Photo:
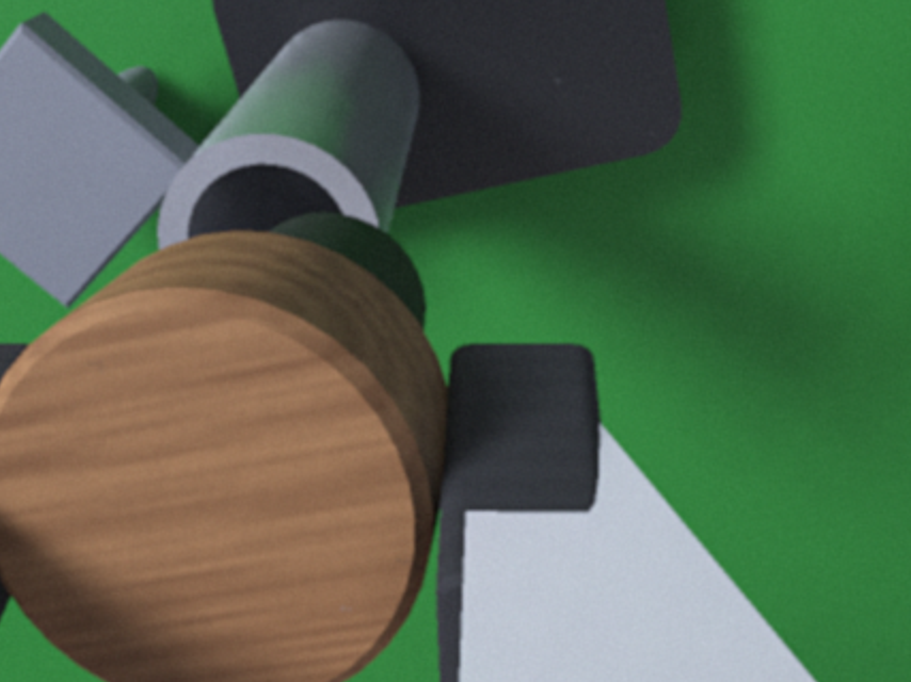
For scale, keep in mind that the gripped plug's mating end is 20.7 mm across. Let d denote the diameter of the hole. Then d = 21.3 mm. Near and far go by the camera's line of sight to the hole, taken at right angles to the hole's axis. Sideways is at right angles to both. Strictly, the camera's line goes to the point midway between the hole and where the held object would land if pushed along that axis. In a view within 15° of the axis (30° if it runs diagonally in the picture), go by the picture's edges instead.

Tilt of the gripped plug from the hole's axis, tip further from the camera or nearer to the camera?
Further

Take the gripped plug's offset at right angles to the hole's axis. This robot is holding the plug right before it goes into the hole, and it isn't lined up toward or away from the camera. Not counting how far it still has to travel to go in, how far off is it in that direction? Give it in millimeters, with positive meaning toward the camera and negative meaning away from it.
+12.1 mm

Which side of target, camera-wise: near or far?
Near.

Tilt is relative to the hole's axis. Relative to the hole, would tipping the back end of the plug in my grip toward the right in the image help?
Yes

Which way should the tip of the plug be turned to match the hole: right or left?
Left
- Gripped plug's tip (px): (330, 307)
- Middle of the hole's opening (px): (269, 243)
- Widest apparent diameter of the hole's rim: 167 px
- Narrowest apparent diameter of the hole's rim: 152 px
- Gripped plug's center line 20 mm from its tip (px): (286, 376)
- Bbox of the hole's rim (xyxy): [187, 163, 350, 318]
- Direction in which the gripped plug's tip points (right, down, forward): [0.11, -0.30, 0.95]
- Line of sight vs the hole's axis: 22 degrees
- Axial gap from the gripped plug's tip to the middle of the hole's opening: 38.1 mm
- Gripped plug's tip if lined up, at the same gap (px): (202, 373)
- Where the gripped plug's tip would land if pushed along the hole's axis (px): (369, 189)
